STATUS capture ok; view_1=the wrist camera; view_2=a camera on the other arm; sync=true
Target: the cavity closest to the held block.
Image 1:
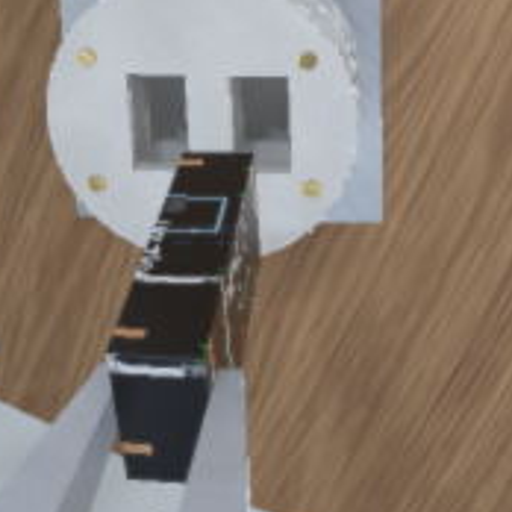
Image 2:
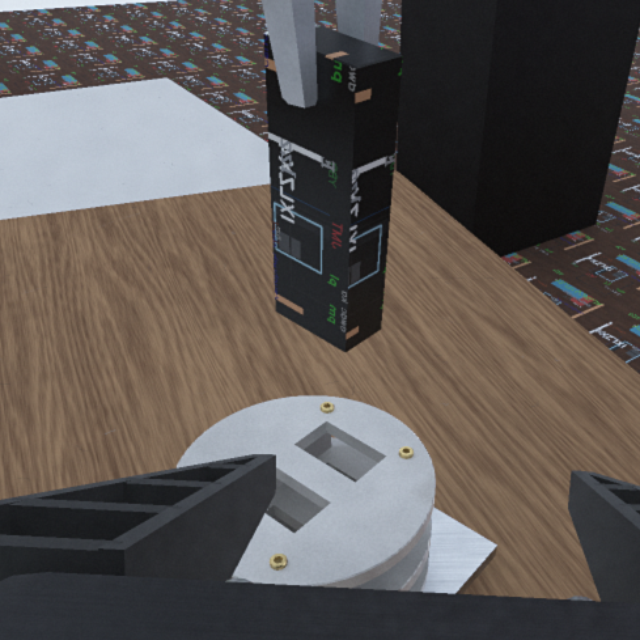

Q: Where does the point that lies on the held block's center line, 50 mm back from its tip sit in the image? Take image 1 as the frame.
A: [186, 338]

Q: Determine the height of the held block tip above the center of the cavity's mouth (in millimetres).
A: 52.6 mm

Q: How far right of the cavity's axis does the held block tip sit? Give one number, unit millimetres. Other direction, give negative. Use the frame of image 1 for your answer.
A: -3.0

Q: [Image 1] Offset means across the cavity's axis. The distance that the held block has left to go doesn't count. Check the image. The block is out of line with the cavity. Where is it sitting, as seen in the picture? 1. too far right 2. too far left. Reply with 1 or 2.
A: 2

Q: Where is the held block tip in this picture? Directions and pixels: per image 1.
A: [222, 206]

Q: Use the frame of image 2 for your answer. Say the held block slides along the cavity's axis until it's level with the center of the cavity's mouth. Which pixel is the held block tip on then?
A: [333, 454]

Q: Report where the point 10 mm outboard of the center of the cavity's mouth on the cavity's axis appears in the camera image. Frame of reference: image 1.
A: [256, 138]

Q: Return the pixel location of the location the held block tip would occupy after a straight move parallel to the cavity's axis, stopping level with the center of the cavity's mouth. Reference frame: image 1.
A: [248, 124]

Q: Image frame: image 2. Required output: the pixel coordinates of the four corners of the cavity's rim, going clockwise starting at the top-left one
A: [294, 444], [326, 421], [386, 456], [355, 482]

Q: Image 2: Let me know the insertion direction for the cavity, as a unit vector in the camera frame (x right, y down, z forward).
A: [-0.06, 0.78, 0.62]

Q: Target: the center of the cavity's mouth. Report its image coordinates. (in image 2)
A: [340, 450]

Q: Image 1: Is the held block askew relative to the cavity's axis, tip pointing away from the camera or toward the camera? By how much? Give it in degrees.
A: toward, 4°

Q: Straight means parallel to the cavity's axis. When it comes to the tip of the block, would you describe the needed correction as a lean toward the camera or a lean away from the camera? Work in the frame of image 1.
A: Away

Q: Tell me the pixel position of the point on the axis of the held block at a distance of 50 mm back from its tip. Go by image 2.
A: [331, 151]

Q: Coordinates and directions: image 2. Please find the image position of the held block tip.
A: [328, 321]

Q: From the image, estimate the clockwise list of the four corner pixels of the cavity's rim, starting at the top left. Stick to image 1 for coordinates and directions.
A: [227, 75], [288, 76], [292, 173], [232, 172]

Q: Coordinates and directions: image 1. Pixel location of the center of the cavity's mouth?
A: [260, 125]

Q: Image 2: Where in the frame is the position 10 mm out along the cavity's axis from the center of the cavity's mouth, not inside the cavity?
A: [339, 428]
